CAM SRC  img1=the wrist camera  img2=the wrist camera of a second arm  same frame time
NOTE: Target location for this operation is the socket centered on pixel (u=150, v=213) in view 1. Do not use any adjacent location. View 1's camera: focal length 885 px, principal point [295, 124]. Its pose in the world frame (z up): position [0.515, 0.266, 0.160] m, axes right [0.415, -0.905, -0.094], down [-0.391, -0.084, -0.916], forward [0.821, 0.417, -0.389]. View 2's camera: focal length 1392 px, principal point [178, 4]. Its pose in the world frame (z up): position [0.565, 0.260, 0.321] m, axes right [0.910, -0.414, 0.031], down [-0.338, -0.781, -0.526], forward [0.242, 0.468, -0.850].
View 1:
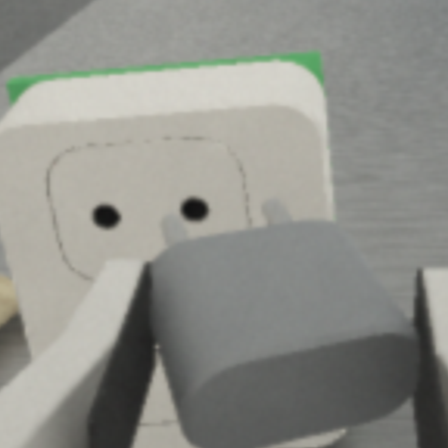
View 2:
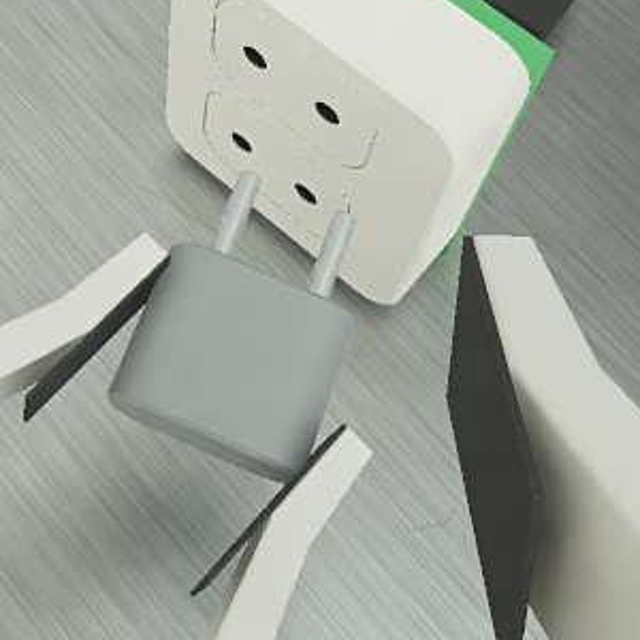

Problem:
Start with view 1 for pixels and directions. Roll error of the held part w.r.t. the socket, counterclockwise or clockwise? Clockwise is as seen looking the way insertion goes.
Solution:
clockwise
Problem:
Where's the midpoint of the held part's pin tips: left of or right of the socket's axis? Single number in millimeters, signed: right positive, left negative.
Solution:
13.6
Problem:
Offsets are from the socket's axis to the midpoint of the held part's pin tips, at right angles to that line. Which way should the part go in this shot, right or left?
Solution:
It should go left.
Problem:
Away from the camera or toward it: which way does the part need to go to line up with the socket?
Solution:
away
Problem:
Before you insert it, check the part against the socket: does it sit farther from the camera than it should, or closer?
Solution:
Closer
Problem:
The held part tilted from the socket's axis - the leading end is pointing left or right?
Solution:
left
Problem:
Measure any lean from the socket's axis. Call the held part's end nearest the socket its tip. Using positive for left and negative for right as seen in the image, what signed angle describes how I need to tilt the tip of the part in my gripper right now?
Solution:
-20°
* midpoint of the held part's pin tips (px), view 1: [221, 214]
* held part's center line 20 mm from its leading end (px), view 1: [252, 276]
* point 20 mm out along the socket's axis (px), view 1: [132, 264]
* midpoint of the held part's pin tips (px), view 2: [299, 194]
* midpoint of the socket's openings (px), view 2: [290, 85]
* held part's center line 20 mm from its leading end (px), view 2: [260, 292]
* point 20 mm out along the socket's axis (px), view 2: [226, 150]
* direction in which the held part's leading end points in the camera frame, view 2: [0.38, -0.82, 0.42]
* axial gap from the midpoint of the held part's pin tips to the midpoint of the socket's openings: 22.0 mm
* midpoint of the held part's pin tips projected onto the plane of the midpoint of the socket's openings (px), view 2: [370, 117]
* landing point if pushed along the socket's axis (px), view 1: [231, 162]
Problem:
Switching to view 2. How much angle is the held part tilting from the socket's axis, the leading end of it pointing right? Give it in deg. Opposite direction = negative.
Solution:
-20
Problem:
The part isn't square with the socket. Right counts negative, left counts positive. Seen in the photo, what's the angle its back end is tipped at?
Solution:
-20°
